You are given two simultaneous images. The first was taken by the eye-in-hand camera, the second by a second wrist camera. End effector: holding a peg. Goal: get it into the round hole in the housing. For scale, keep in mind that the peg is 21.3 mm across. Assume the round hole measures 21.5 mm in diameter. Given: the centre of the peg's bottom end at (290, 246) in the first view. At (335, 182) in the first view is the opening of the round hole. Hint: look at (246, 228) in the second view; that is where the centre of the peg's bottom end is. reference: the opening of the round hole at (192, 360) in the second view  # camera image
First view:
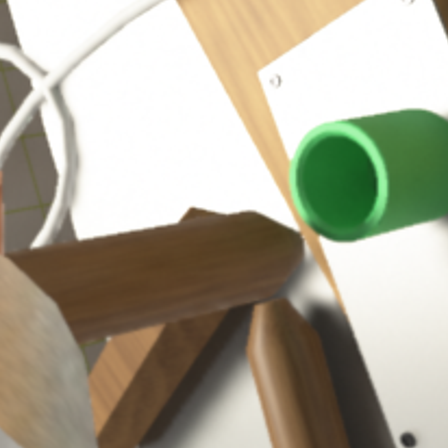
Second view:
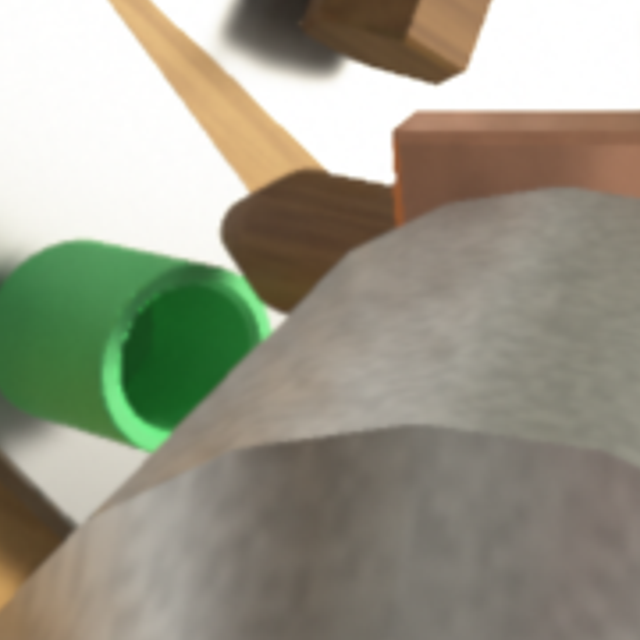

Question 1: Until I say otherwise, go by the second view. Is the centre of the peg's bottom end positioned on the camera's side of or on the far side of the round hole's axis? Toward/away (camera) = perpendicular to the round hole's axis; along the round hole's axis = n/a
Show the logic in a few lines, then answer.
The second view: tip at (246, 228), round hole at (192, 360)
The first view: tip at (290, 246), round hole at (335, 182)
Let g be the gap along the axis, d the offset away from the second view's camera, and s the offset downward in the second view
s ≈ -20.2 mm
In the second view it looks 1.4 mm out along the axis: 0.61 g + 0.79 d + 0.05 s = 1.4
In the first view it looks 12.5 mm across the axis (down is positive): -0.73 d - 0.69 s = 12.5
Solving: g = 1.4 mm, d = 2.0 mm
Answer: Far side
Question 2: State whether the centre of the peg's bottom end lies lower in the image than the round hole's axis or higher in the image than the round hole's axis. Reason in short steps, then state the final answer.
Tip at (246, 228), round hole at (192, 360)
Gap along the axis ≈ 1.7 mm
Pushed straight in, it lands at (239, 226)
Its miss has a component of 140.5 px up in the image
Scale that way ≈ 6.95 px/mm
Offset = 140.5 / 6.95 = 20.2 mm
Answer: Higher
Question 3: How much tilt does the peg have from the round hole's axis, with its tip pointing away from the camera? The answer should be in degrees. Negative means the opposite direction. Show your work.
If it were straight, the peg would be seen about 38° from end-on
It's seen about 39° from end-on
Its tail end leans 39 - 38 = 1° away from the camera, so its tip points towards the camera
Answer: -1
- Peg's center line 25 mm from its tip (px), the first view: (213, 262)
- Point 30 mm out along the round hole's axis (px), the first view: (238, 204)
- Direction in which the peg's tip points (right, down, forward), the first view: [0.83, -0.15, 0.53]
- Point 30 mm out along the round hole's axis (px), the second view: (334, 397)
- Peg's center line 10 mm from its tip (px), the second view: (292, 239)
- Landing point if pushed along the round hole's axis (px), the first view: (295, 245)
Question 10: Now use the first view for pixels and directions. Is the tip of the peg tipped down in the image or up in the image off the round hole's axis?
Down
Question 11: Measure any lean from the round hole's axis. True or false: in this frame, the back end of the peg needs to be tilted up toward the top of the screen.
False
